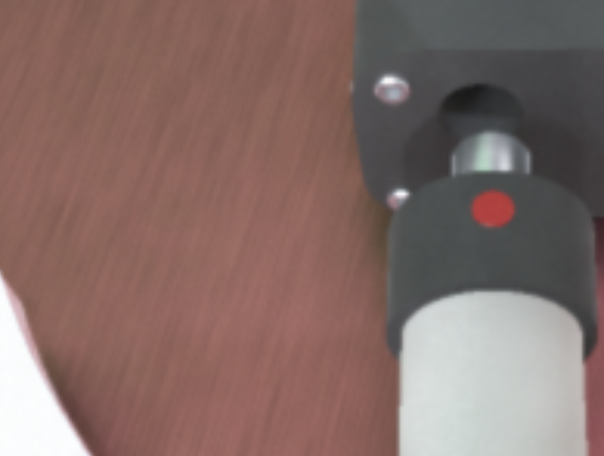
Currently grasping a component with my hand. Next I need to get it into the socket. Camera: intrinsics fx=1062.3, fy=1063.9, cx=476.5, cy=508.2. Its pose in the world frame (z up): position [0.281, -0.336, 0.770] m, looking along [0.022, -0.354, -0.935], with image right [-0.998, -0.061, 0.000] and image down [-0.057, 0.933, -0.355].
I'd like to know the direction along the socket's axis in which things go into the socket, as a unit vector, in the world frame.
[0.07, -1.00, 0.00]
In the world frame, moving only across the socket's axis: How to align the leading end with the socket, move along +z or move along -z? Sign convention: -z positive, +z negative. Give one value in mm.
2.0
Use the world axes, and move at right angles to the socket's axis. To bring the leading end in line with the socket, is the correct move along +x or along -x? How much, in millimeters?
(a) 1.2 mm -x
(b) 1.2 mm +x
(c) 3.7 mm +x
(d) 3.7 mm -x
b
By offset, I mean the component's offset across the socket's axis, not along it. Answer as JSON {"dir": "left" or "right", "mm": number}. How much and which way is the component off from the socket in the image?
{"dir": "right", "mm": 1.2}
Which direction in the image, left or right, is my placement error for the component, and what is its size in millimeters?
Right, 1.2 mm
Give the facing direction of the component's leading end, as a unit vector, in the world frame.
[0.06, -1.00, 0.00]
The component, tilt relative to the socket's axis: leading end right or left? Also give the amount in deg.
1 degree right
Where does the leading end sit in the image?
x=490, y=157
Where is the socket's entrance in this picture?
x=480, y=115
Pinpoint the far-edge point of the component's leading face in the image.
x=491, y=181
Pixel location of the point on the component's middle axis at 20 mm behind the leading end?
x=491, y=298
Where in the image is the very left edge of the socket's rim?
x=437, y=116
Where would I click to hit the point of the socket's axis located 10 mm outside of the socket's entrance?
x=481, y=180
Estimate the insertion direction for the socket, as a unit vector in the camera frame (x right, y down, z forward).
[-0.01, -0.93, 0.35]
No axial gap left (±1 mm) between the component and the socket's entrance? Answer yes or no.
No
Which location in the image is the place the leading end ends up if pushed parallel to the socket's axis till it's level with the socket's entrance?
x=489, y=104
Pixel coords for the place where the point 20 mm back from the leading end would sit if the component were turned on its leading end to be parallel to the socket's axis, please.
x=493, y=298
